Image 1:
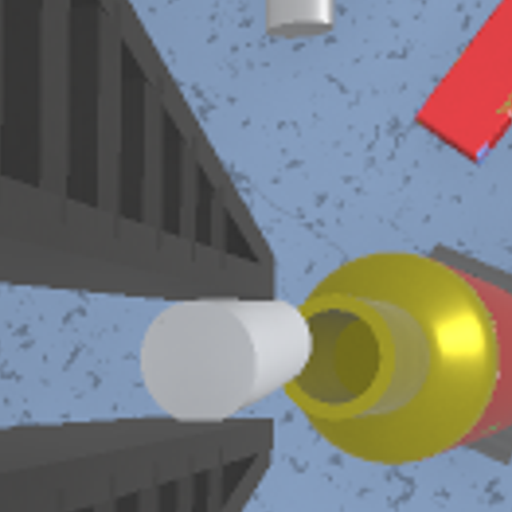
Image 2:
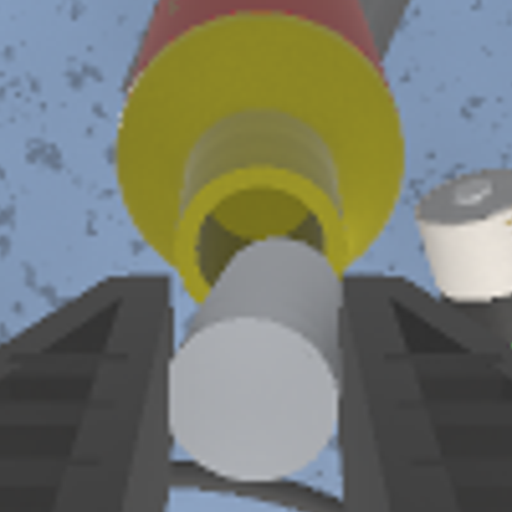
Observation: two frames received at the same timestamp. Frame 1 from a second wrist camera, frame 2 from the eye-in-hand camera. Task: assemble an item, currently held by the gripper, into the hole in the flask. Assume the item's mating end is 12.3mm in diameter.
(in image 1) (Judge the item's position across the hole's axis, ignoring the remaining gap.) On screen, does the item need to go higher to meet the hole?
No
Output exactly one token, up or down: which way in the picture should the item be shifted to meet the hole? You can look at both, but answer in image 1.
down
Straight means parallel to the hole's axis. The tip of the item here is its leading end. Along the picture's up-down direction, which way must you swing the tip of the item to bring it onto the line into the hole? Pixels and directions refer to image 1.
Downward
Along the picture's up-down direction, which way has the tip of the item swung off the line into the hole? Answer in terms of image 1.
Upward
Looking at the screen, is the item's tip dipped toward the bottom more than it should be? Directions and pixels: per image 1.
No
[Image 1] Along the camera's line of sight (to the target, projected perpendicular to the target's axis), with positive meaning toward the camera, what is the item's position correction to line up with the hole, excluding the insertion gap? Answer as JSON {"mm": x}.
{"mm": 2.6}
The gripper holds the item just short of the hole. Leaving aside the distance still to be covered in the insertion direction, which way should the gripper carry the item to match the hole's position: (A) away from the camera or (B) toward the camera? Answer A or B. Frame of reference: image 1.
B
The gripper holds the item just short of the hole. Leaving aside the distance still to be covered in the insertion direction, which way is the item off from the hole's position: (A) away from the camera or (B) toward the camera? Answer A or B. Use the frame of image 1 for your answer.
A
